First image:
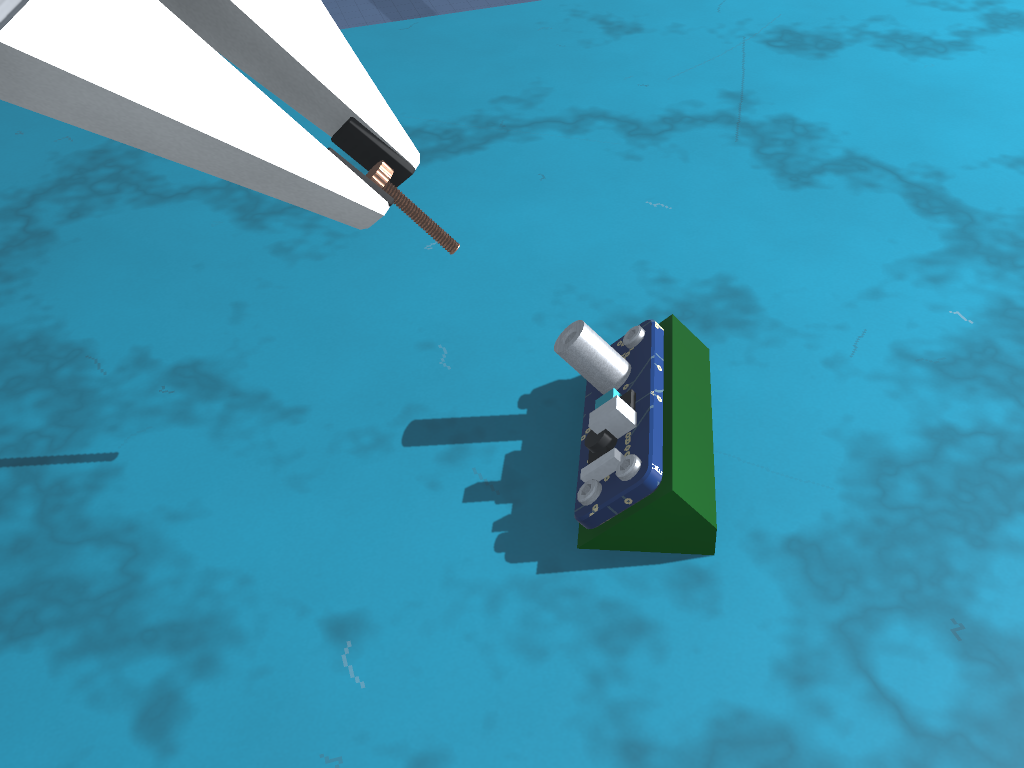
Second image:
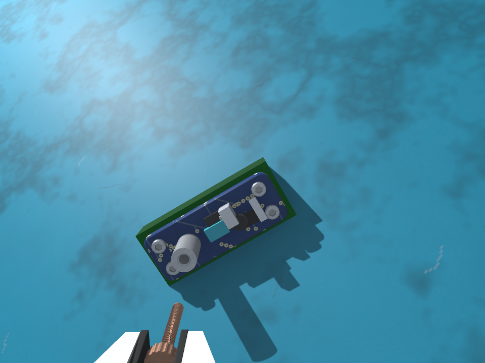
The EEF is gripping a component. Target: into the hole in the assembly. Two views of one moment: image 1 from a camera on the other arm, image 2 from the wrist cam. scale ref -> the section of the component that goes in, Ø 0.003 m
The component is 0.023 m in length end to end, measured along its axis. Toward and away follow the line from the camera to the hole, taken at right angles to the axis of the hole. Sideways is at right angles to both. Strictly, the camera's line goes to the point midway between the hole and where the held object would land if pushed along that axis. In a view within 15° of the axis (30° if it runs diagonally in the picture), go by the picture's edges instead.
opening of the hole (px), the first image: x=568, y=336
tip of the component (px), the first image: x=455, y=249
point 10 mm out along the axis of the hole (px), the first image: x=536, y=307
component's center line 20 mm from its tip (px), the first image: x=383, y=185
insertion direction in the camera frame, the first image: [0.71, 0.61, 0.37]
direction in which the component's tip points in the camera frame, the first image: [0.71, 0.61, 0.37]
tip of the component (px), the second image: x=178, y=307
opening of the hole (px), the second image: x=183, y=260
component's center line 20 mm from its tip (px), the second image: x=163, y=356
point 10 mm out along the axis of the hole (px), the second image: x=179, y=272
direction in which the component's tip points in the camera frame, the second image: [-0.02, -0.18, 0.98]
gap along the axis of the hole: 33 mm
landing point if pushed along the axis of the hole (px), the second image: x=192, y=259
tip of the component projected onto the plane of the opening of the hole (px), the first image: x=563, y=346

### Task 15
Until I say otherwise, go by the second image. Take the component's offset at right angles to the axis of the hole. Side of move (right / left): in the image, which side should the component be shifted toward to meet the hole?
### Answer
Left

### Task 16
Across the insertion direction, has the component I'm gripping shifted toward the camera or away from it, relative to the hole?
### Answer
It has shifted toward the camera.

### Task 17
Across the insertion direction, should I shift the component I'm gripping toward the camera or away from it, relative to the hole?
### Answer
I should shift it away from the camera.
